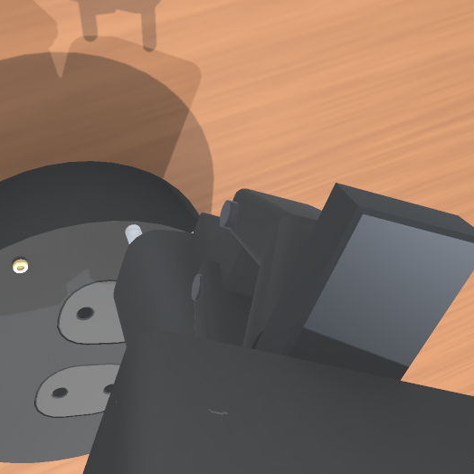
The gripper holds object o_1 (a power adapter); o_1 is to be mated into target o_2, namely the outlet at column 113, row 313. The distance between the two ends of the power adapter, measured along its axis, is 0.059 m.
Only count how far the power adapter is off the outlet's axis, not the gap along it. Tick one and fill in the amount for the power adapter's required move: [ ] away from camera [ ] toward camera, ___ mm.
Away from camera, 29.2 mm
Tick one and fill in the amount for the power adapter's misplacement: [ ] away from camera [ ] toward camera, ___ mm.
Toward camera, 29.2 mm
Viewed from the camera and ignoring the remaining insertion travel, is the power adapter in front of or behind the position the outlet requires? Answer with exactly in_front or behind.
in_front
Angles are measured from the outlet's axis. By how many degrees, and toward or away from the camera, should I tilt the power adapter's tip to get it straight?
5 degrees, toward the camera.
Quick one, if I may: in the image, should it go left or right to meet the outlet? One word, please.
left
